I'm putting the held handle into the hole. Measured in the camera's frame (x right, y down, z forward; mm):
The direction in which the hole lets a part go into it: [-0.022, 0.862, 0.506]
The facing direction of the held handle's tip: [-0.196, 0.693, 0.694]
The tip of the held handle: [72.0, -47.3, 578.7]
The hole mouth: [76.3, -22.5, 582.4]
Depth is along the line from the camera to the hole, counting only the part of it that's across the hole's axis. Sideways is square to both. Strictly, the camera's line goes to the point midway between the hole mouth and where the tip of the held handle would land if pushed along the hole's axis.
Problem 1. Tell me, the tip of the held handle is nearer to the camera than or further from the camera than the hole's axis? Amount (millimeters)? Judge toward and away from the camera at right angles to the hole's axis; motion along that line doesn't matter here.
8.5 mm further
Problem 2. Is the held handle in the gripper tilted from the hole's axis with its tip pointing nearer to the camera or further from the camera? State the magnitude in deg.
13 deg further
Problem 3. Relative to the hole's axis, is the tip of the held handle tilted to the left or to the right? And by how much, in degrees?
12 deg left
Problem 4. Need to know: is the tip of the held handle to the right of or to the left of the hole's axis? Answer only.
left
